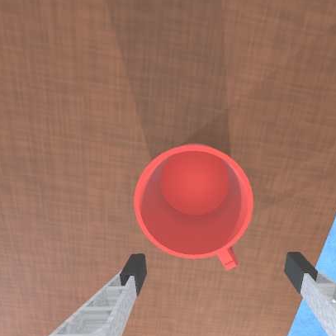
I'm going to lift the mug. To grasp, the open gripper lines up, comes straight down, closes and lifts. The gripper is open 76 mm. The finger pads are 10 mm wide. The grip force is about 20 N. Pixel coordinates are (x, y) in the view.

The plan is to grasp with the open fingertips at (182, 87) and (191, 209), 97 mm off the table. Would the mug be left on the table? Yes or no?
Yes
